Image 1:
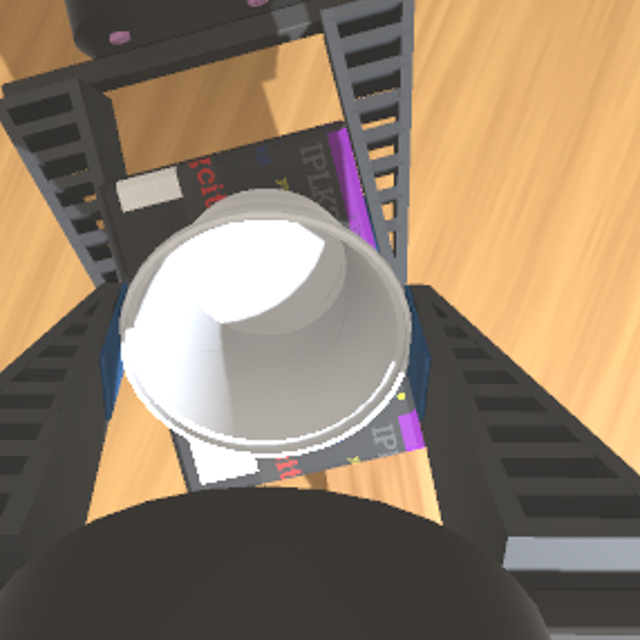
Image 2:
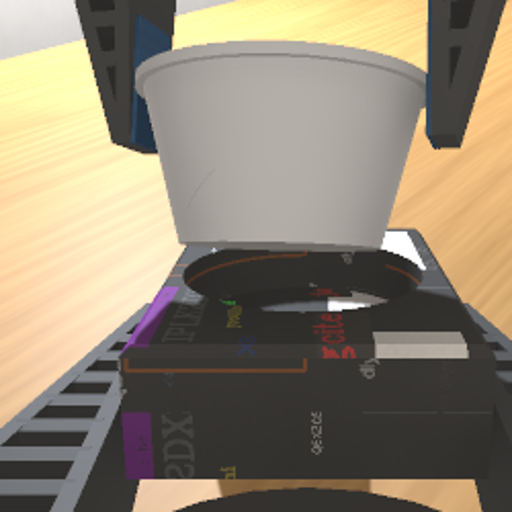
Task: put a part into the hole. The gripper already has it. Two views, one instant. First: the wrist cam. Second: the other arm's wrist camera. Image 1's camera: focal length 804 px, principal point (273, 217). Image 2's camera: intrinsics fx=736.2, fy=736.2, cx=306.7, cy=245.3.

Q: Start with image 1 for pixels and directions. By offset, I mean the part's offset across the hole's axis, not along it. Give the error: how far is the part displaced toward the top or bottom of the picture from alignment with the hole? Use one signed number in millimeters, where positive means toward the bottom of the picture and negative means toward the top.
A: -16.2 mm
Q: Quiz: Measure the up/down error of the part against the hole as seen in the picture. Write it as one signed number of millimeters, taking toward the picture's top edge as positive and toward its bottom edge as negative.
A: +16.2 mm
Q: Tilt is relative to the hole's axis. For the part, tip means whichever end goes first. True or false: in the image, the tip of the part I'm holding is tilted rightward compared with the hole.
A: False
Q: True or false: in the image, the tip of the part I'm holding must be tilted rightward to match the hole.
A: True
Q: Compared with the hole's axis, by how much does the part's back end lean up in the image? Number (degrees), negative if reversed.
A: -17
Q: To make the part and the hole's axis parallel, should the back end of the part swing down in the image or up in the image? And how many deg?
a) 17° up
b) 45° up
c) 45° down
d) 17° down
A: a
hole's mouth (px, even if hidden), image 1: (268, 325)
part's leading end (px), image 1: (266, 265)
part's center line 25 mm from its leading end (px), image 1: (265, 329)
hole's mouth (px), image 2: (303, 270)
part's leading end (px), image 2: (280, 246)
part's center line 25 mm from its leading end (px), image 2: (284, 113)
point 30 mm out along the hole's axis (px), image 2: (302, 126)
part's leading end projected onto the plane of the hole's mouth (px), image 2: (281, 294)
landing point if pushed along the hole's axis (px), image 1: (268, 257)
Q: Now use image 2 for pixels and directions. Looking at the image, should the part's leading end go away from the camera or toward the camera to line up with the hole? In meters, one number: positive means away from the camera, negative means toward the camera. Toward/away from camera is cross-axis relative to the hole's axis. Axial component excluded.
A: +0.0156
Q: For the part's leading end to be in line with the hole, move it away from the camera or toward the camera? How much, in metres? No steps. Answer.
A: away, 0.0156 m
